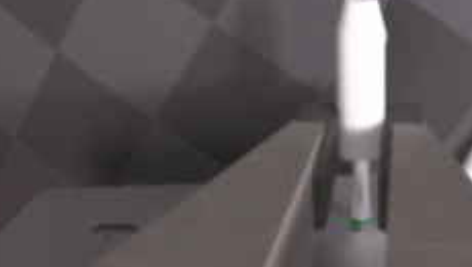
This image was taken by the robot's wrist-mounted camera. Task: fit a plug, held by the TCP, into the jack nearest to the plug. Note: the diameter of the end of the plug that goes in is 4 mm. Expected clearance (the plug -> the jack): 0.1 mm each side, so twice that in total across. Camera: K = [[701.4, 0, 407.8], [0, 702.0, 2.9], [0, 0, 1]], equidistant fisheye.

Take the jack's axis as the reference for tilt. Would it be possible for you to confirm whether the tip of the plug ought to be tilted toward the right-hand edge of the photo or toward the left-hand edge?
It ought to be tilted toward the right-hand edge.
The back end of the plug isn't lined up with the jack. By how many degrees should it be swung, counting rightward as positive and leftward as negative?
-7°
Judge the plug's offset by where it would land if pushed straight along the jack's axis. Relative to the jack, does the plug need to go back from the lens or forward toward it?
Back from the lens, 2.5 mm.
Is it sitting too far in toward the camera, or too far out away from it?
Too far in toward the camera
